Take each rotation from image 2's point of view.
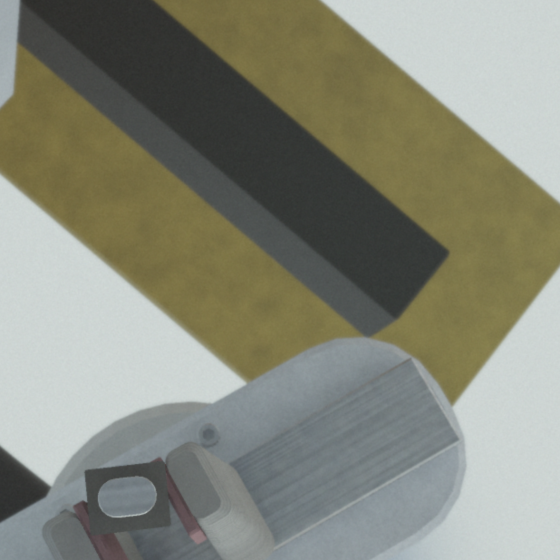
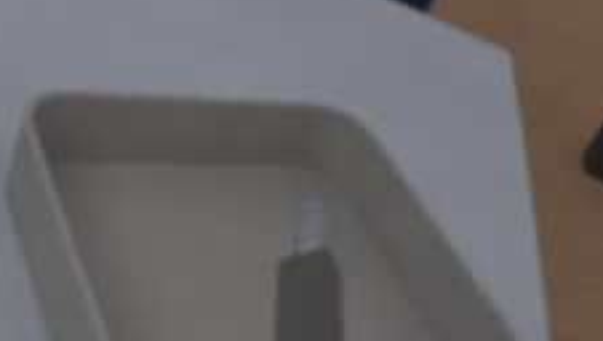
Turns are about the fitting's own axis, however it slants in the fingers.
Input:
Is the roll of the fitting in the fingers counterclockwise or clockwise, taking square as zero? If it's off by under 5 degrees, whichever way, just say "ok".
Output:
Counterclockwise
